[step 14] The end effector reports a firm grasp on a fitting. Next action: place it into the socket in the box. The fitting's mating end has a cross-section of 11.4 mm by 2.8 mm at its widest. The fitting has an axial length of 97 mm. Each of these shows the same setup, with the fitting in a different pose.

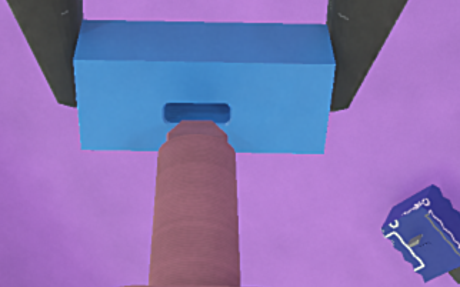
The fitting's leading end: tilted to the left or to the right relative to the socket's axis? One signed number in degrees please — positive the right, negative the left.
0

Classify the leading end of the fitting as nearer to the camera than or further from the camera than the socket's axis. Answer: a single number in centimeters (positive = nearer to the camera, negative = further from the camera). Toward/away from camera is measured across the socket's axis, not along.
0.00

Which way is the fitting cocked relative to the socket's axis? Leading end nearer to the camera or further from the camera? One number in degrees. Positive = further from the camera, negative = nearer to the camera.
0

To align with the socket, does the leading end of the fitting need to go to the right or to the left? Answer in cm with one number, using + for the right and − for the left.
0.00
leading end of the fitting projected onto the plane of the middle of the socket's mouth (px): [197, 114]

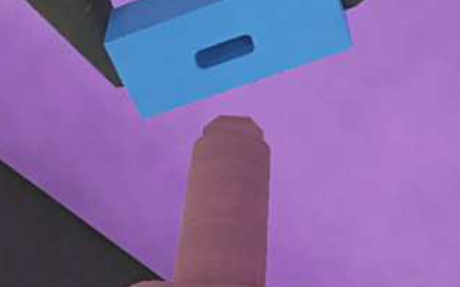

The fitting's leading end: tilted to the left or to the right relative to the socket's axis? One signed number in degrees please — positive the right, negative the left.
2

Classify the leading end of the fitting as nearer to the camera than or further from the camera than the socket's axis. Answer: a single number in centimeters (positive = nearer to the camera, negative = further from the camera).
0.04

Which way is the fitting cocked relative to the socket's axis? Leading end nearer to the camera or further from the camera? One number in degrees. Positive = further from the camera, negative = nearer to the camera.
0

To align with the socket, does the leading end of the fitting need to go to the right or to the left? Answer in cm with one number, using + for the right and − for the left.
-0.23
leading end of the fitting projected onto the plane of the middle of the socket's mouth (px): [235, 51]
